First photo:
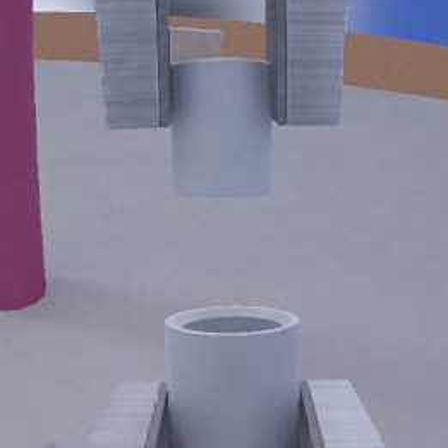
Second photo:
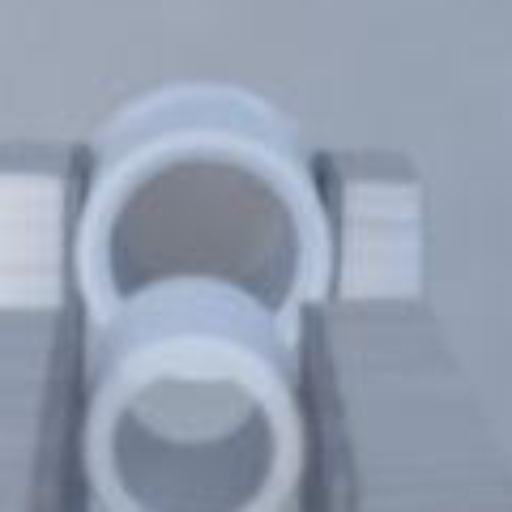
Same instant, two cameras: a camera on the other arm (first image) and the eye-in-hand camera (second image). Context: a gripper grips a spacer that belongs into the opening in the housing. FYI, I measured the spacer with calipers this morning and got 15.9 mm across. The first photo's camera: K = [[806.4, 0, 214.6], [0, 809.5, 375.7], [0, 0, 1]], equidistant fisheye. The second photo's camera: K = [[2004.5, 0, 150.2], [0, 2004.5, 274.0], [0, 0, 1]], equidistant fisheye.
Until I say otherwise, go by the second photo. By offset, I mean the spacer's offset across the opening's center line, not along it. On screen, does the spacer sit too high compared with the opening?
No
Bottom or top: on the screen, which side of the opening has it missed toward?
bottom
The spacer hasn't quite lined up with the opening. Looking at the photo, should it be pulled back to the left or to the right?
It should be pulled back to the right.
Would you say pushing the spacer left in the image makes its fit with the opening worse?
Yes
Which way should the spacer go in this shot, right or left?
It should go right.
